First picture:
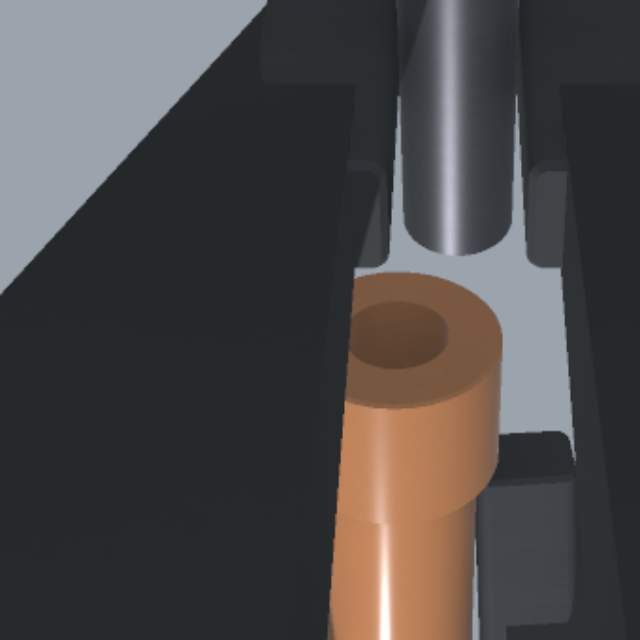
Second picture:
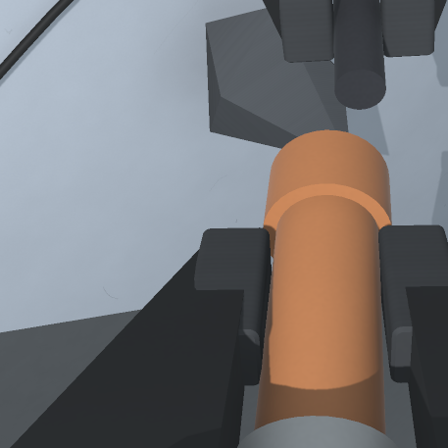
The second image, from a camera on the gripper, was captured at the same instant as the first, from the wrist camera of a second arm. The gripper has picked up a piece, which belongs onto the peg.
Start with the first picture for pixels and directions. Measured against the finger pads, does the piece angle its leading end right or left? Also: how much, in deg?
right, 2 degrees
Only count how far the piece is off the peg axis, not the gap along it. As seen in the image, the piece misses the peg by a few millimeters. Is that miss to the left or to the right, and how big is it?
To the left, 5.7 mm
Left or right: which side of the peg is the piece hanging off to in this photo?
left
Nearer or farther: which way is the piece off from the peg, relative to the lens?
Farther
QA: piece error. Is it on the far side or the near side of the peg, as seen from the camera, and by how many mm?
Far side, 3.2 mm
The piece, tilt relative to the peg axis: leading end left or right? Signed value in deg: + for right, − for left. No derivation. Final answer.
1
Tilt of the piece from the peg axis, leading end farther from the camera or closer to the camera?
farther
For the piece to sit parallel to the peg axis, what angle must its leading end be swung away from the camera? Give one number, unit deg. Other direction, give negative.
-10
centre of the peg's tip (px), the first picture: (457, 216)
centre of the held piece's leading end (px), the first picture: (396, 334)
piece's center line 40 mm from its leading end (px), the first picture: (398, 625)
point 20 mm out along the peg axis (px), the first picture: (457, 366)
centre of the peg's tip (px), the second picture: (360, 90)
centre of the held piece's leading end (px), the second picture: (329, 179)
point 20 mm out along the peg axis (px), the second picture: (363, 170)
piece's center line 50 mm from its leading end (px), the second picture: (320, 423)
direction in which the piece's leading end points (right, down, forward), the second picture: [0.02, -0.69, 0.72]
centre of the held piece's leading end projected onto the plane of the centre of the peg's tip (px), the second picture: (329, 104)
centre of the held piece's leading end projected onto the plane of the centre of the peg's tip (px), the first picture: (391, 191)
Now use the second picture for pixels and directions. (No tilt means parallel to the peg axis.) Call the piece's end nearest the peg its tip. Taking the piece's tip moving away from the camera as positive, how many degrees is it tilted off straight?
10°
